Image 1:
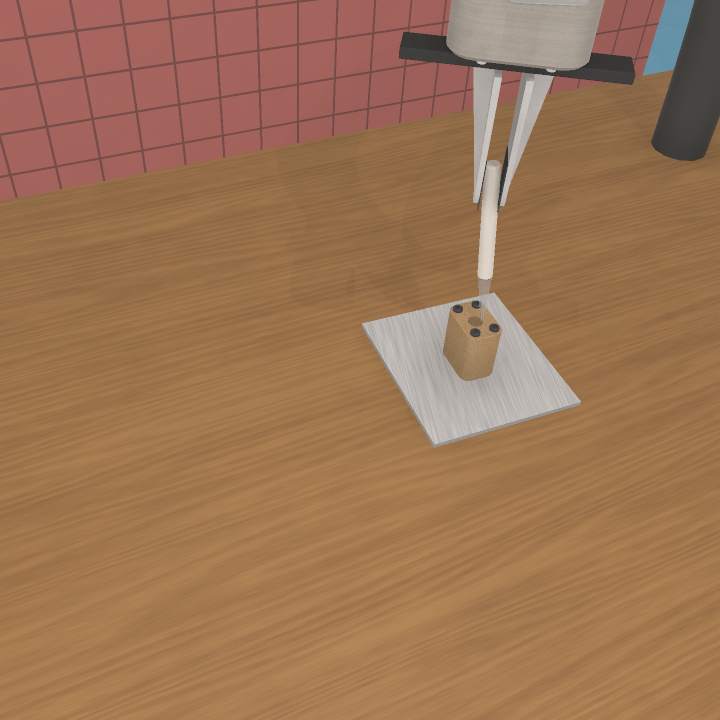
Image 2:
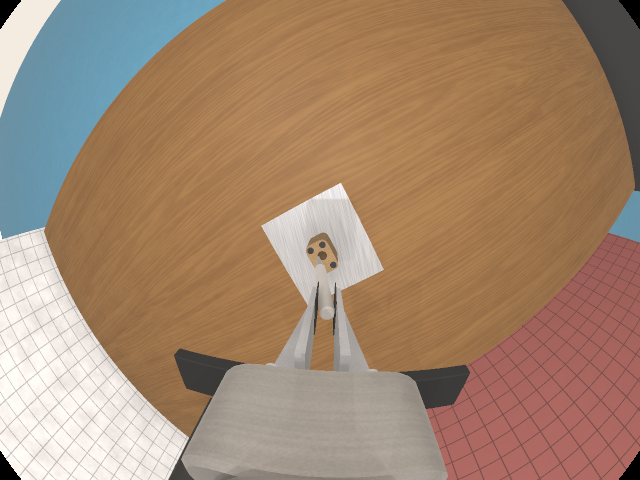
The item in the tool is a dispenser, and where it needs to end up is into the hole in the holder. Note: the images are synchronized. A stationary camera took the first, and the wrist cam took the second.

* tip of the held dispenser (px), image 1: (481, 320)
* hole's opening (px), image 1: (475, 321)
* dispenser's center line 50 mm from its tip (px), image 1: (486, 258)
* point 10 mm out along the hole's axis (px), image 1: (477, 309)
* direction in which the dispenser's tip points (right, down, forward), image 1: [0.05, 0.73, 0.69]
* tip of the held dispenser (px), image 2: (318, 256)
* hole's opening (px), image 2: (322, 255)
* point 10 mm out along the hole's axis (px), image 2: (321, 258)
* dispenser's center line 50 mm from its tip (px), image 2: (321, 274)
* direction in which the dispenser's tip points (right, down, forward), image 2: [-0.05, -0.23, 0.97]
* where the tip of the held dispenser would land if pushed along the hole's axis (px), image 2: (318, 256)
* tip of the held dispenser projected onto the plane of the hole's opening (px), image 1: (481, 321)
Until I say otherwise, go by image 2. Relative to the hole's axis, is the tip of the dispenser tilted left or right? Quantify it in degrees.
left, 6°
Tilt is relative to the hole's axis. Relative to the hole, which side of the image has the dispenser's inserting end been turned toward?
Left
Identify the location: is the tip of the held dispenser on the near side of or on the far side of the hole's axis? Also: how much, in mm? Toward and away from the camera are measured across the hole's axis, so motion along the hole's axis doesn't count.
far side, 2 mm
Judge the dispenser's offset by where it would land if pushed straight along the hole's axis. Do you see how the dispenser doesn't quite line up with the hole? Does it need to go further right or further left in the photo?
It needs to go further right.
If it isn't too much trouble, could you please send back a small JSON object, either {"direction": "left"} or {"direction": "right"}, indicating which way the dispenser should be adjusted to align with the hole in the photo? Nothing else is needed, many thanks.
{"direction": "right"}
